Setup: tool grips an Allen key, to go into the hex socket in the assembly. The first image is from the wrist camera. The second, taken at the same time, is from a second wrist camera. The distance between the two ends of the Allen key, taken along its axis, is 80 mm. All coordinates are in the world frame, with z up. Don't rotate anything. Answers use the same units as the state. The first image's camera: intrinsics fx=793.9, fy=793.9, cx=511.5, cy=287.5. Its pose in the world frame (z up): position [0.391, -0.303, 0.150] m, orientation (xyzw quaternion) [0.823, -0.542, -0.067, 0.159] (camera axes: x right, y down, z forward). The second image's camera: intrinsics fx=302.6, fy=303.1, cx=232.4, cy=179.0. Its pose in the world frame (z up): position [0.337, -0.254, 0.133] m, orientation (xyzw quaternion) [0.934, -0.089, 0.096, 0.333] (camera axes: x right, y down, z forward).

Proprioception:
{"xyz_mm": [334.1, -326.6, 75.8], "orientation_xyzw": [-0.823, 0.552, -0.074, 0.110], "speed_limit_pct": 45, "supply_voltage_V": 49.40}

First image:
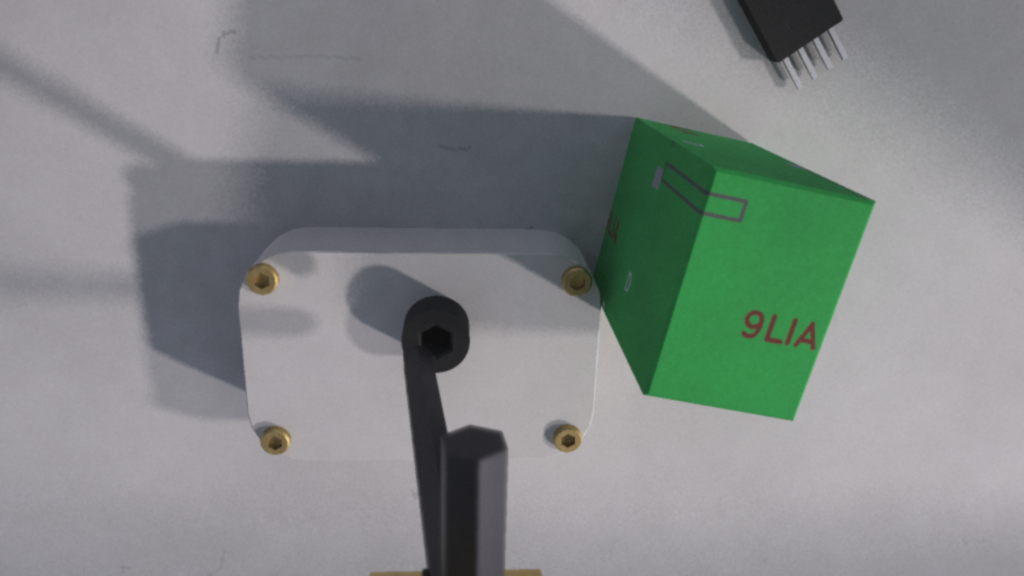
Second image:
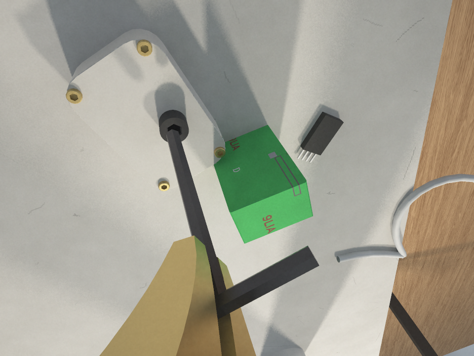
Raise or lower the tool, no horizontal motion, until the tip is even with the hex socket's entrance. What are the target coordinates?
[334.1, -326.6, 67.6]
